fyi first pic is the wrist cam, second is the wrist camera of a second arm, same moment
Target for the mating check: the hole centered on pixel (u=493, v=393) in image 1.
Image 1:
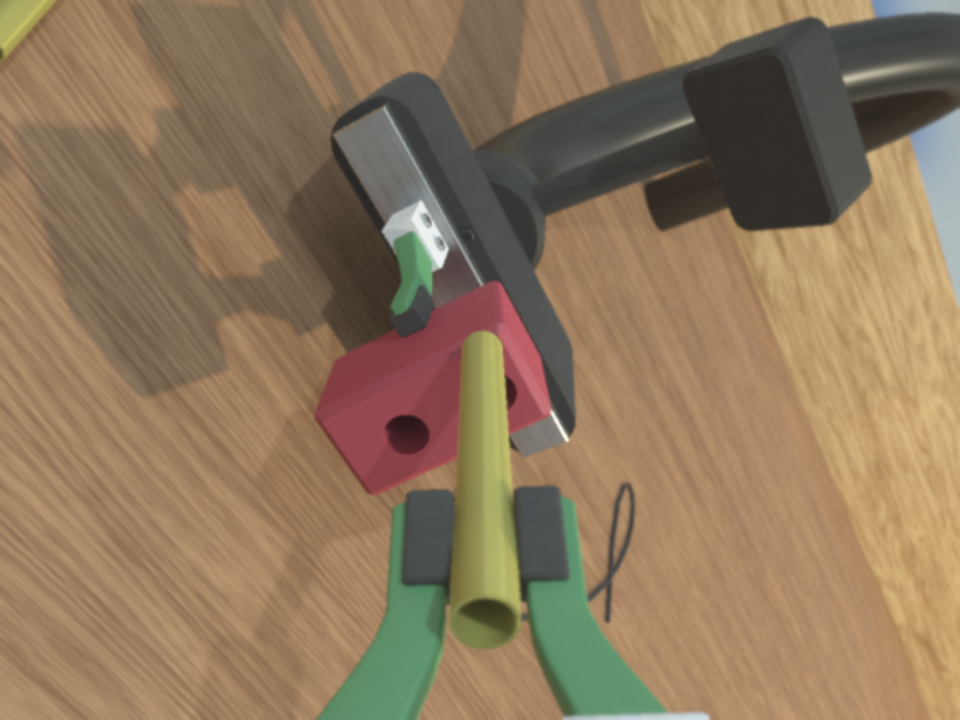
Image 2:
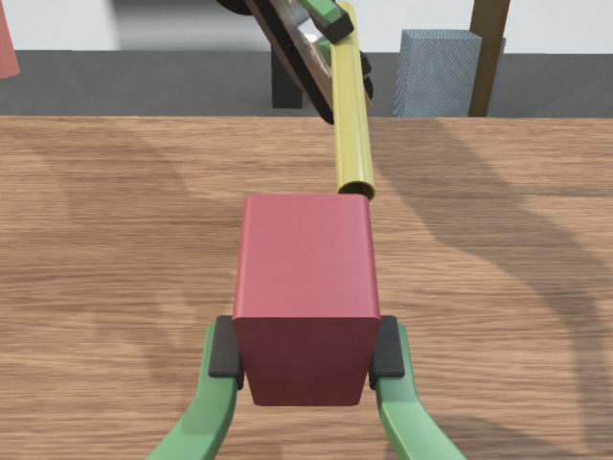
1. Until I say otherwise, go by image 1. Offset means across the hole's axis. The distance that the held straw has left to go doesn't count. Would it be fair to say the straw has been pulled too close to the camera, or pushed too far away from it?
pulled

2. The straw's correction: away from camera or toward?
Away from the camera.

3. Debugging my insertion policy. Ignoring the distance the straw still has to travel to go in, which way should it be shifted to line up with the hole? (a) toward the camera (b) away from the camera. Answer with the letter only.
b

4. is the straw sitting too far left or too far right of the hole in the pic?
too far left

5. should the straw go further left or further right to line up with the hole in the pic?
further right
